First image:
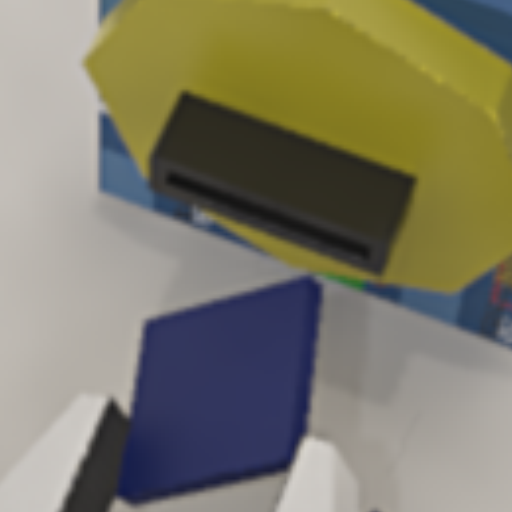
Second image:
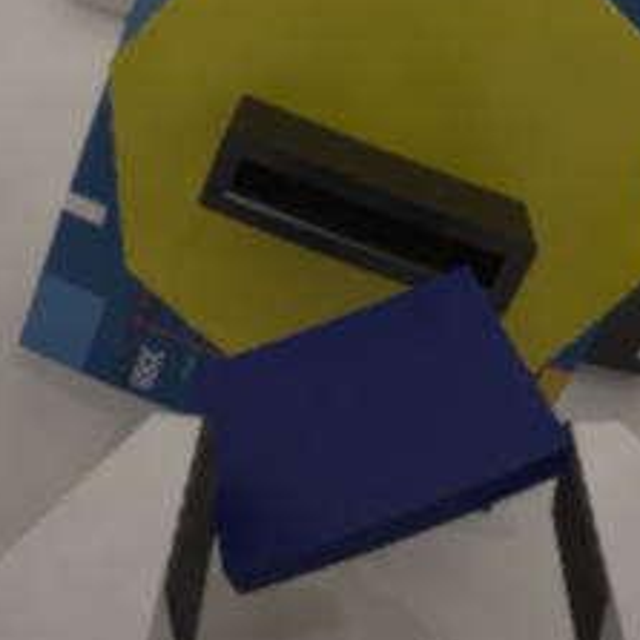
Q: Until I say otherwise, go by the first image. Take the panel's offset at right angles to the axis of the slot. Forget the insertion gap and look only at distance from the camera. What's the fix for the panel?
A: Move it toward the camera.
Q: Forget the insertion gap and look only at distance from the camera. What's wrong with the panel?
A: Too far from the camera.
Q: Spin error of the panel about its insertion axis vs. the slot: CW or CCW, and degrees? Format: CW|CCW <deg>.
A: CCW 41
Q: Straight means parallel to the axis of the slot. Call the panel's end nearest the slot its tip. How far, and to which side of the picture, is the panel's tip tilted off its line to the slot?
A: 15° to the left
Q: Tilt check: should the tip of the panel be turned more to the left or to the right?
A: right
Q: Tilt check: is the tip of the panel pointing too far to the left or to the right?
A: left
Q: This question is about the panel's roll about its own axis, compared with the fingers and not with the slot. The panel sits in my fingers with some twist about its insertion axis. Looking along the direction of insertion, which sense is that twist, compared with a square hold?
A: Counterclockwise
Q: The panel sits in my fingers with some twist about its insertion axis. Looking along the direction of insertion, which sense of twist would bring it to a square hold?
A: Clockwise
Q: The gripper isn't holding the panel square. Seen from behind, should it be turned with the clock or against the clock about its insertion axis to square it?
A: It should be turned with the clock.
